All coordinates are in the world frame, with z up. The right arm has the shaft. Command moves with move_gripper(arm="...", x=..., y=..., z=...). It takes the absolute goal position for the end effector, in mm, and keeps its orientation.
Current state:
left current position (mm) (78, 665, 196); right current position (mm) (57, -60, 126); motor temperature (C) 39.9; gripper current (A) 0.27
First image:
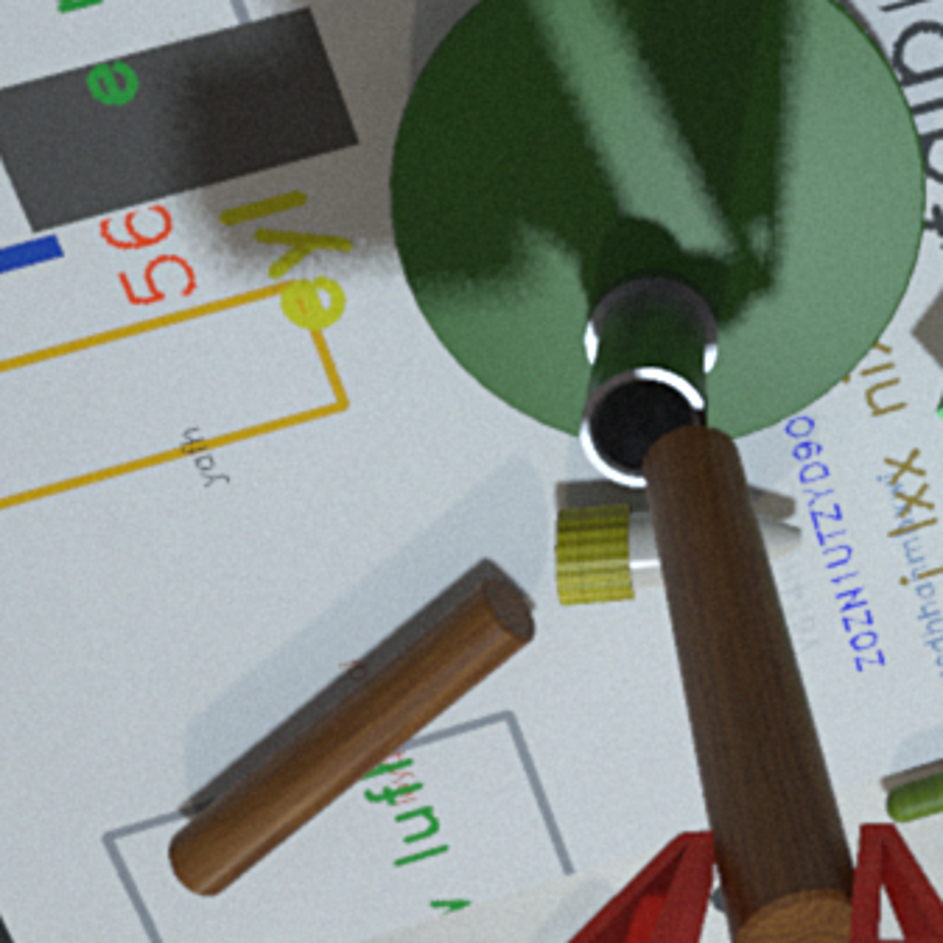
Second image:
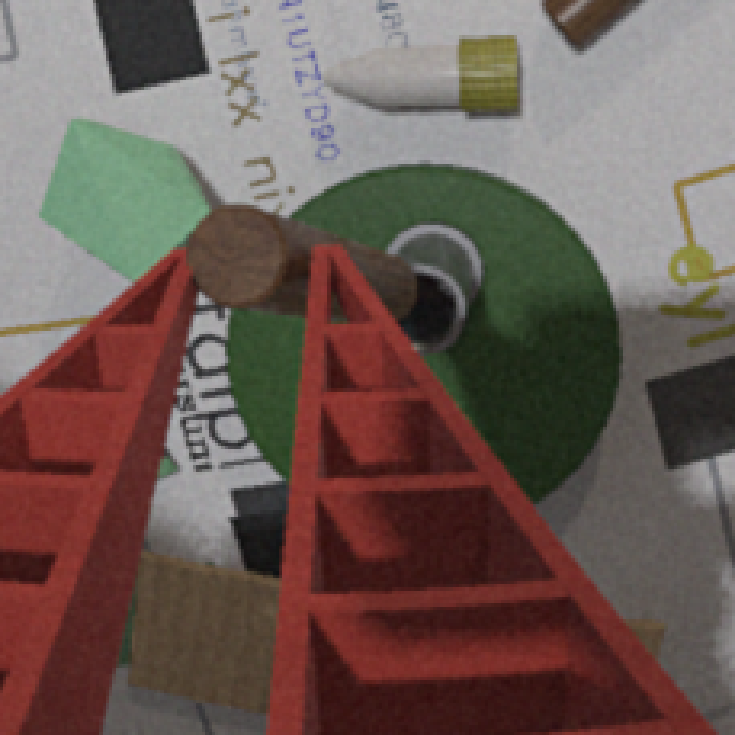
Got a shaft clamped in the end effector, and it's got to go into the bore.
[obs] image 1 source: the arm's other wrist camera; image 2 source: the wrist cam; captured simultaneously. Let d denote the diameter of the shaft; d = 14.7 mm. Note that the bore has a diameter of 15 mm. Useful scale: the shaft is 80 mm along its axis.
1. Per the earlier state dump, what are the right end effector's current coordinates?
(57, -60, 126)

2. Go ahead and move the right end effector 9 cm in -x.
move_gripper(arm="right", x=-33, y=-60, z=126)
